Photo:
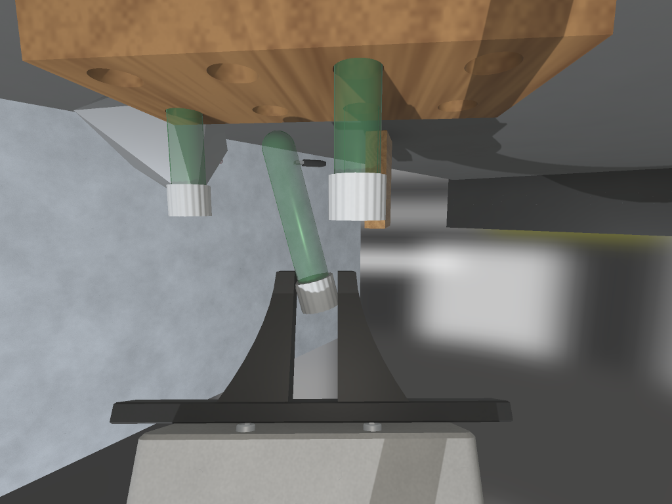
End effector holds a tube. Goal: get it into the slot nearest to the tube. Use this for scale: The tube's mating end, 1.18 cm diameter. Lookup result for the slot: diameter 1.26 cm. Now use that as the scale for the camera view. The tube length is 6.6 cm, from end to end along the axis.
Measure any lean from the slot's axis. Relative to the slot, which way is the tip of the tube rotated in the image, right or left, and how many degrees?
Left, 13.8 degrees
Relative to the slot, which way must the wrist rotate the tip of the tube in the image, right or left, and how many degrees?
Right, 13.8 degrees
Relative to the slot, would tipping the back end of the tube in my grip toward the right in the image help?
No
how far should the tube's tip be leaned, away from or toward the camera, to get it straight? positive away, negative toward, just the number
-3.1°
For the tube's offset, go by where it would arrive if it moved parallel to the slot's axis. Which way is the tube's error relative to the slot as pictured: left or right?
Right
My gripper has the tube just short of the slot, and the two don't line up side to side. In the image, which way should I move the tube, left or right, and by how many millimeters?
Left, 1 mm
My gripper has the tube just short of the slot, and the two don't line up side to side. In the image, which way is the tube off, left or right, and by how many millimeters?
Right, 1 mm
